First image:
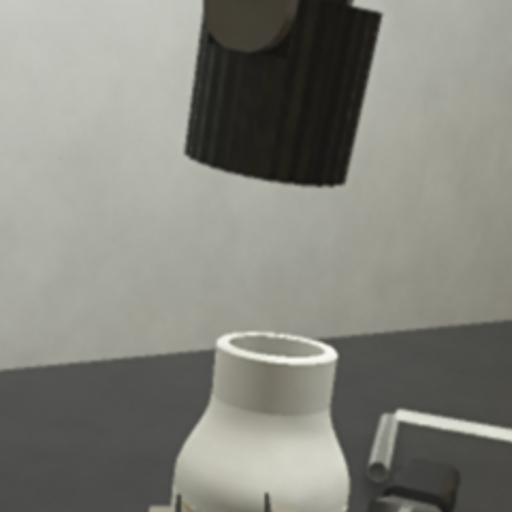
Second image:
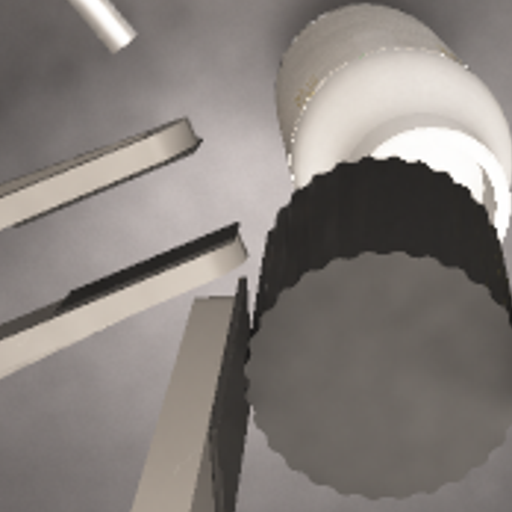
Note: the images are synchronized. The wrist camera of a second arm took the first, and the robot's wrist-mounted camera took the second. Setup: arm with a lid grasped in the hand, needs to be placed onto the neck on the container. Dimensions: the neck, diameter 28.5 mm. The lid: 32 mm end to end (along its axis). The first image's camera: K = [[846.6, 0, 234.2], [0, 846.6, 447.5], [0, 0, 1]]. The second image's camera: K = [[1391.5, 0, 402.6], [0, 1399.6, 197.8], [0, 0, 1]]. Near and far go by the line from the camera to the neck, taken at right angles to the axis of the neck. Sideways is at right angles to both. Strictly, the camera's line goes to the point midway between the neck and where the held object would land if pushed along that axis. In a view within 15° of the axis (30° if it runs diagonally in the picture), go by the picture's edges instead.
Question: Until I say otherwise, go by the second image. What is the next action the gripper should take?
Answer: Swing the lid's tail end 9° right and 3° toward the camera, pivoting on its leading end. Shift the lid 10.5 mm right and 8.3 mm away from the camera. Then slide it straight on.
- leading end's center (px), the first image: (265, 166)
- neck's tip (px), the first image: (277, 346)
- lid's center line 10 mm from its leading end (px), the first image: (274, 116)
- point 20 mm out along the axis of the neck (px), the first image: (287, 260)
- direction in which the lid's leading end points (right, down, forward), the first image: [-0.16, 0.87, 0.46]
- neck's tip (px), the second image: (430, 209)
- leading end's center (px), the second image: (383, 268)
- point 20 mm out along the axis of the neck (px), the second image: (449, 244)
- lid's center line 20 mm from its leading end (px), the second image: (384, 334)
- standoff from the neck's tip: 40.0 mm
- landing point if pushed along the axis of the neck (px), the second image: (354, 194)
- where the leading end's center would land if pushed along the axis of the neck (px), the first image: (245, 353)
